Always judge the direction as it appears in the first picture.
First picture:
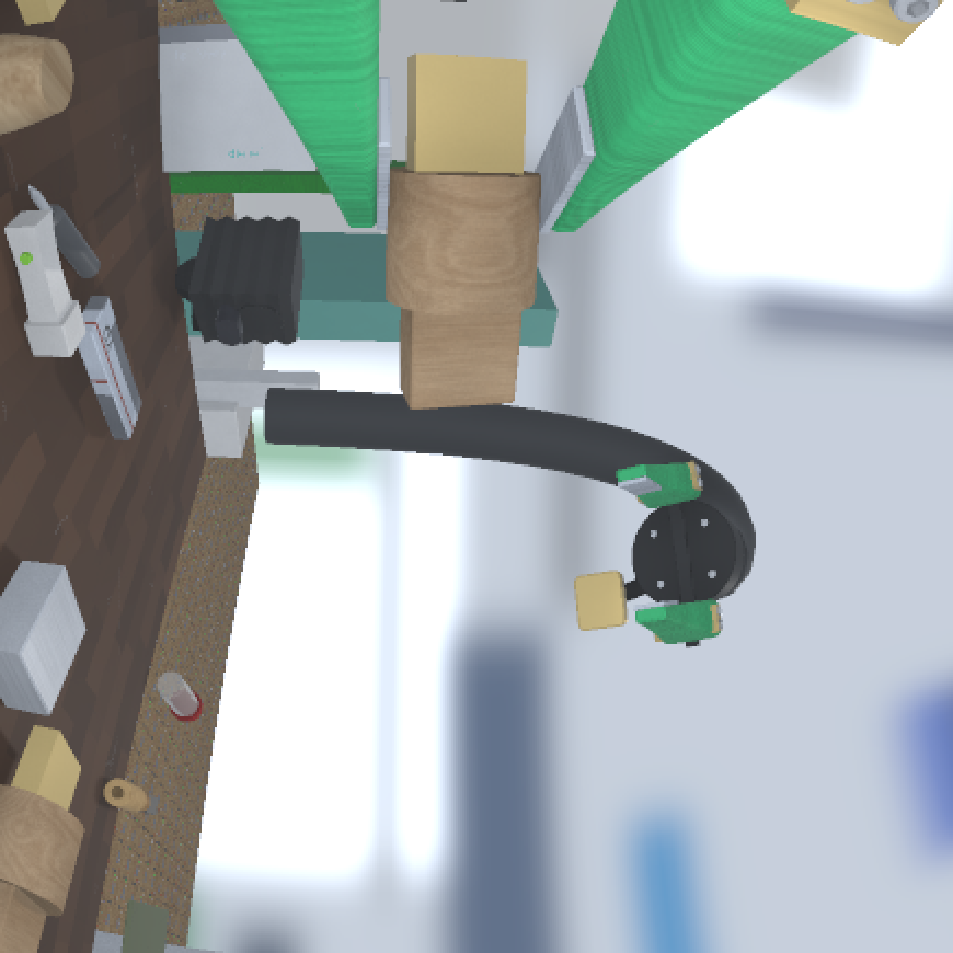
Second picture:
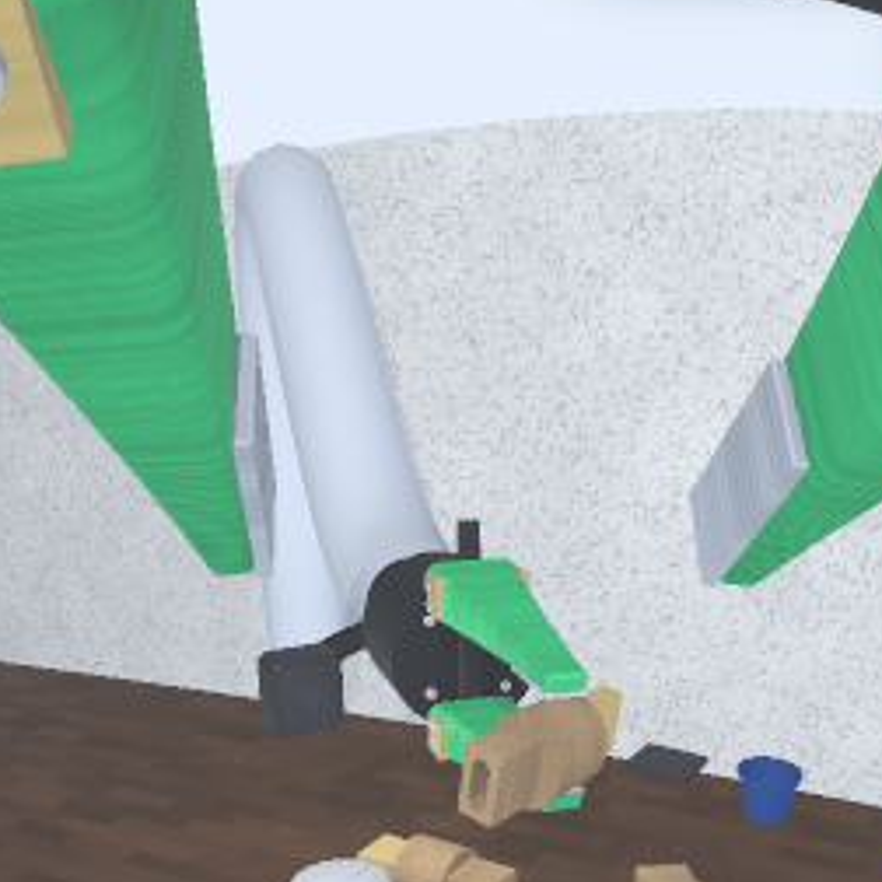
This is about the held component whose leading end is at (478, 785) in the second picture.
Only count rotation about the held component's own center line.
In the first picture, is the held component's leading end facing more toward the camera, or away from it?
Away
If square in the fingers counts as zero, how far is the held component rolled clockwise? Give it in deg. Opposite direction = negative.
-9
